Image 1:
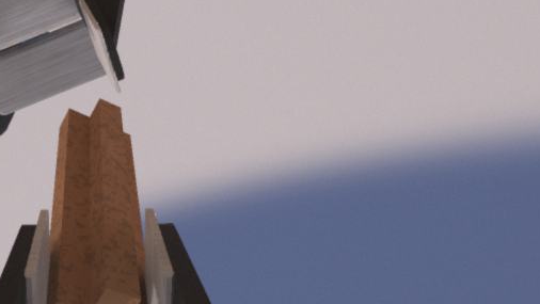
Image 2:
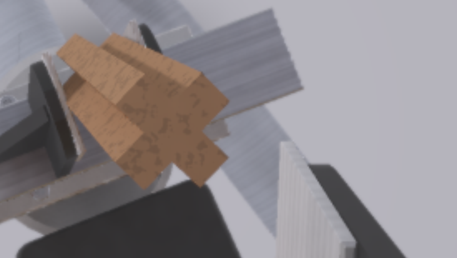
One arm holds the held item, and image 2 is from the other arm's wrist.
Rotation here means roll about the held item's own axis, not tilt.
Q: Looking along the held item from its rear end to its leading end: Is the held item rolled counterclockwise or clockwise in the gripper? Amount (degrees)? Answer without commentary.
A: 26.3° clockwise
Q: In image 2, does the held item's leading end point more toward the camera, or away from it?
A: toward
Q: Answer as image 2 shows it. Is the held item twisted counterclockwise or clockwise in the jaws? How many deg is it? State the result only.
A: 26.3° counterclockwise
